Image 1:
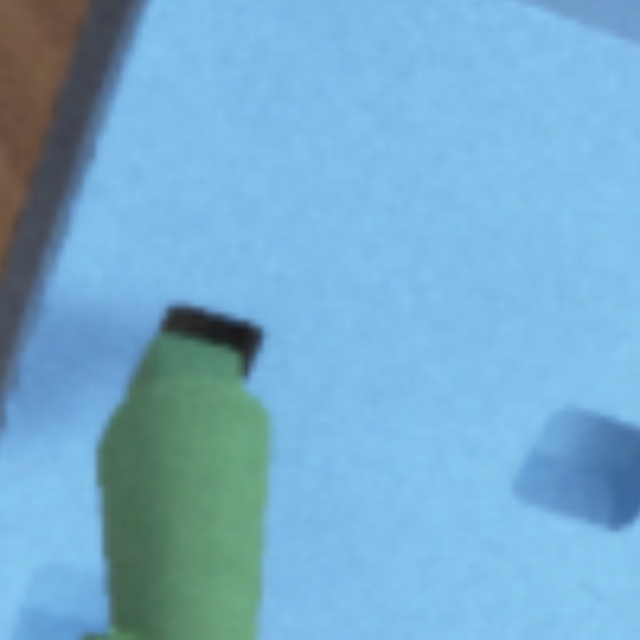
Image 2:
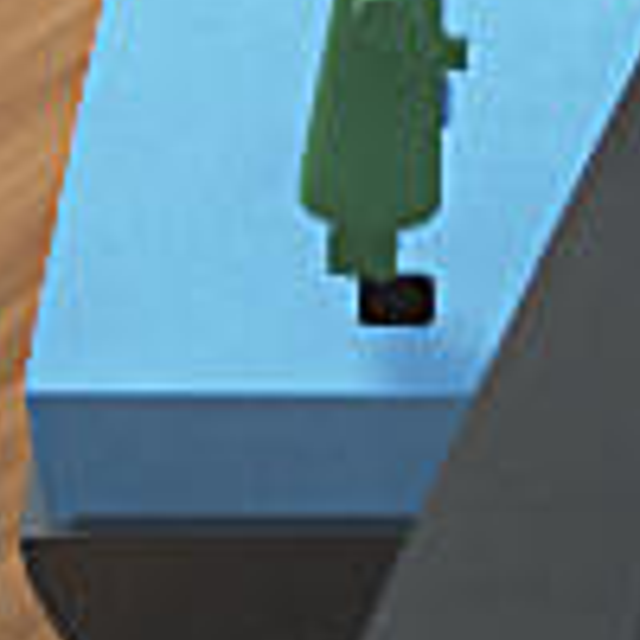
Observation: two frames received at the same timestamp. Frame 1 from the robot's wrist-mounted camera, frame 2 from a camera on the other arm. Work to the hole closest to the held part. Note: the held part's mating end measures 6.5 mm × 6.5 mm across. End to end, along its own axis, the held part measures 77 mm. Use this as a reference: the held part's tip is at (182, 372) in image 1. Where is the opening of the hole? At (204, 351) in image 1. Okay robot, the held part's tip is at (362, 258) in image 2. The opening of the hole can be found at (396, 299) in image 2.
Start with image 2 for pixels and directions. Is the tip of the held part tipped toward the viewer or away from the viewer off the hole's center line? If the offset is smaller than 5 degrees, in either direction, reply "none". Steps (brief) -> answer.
If it were straight, the held part would be seen about 47° from end-on
It's seen about 54° from end-on
Its back end leans 54 - 47 = 7° away from the viewer, so its tip points toward the viewer
Answer: Toward

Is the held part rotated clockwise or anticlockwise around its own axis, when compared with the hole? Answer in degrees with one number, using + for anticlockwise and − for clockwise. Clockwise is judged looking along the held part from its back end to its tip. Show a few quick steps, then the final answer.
Across its tip, its midline runs from (327, 254) to (397, 261)
Matched to the hole, that would run from (327, 256) to (397, 260)
So it's rolled about 4° clockwise
Answer: -4
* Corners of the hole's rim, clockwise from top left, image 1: (169, 298), (269, 327), (237, 402), (140, 375)
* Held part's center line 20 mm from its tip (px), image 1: (184, 595)
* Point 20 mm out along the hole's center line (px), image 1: (179, 538)
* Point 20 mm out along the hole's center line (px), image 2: (398, 134)
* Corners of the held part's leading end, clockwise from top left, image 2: (331, 234), (400, 241), (394, 282), (324, 275)
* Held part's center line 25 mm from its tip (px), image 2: (387, 18)
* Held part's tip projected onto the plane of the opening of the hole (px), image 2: (363, 313)
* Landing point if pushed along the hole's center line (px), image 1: (191, 312)
